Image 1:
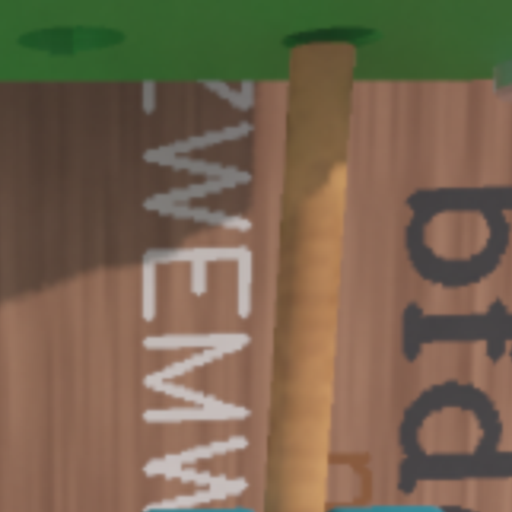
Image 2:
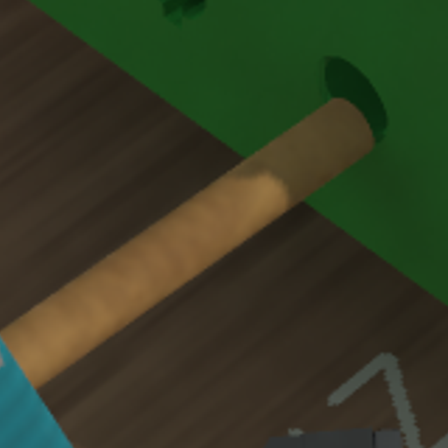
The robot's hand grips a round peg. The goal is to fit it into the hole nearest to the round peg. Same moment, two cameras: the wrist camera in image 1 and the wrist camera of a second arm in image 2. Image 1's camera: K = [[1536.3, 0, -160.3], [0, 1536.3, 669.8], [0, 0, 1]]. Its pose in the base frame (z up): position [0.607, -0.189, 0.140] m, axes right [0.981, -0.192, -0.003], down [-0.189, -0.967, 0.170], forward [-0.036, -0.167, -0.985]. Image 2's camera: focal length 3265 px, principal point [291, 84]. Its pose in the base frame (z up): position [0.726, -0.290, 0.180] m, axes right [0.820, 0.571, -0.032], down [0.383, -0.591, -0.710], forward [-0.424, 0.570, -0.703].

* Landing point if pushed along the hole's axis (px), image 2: [352, 124]
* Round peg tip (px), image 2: [351, 125]
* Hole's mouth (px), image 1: [331, 39]
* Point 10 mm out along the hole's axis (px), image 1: [323, 199]
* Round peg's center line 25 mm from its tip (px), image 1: [298, 432]
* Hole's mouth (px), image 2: [351, 99]
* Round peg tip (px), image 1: [322, 49]
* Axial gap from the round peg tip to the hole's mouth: 0.2 mm
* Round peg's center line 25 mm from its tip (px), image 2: [48, 339]
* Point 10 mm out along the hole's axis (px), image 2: [235, 183]
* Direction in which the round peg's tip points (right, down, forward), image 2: [0.73, -0.50, 0.47]
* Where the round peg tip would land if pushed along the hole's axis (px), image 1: [322, 46]
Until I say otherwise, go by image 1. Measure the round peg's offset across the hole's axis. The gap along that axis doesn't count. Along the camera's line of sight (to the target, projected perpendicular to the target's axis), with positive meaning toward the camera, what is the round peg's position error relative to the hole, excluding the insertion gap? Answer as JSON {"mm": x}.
{"mm": -2.0}
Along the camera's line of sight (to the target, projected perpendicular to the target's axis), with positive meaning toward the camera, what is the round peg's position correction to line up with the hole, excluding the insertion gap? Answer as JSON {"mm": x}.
{"mm": 2.0}
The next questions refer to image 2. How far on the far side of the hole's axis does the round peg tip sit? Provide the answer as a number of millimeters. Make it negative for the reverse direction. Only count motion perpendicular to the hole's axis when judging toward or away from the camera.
+1.7
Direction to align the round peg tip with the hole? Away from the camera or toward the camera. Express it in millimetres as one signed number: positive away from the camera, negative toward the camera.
-1.7
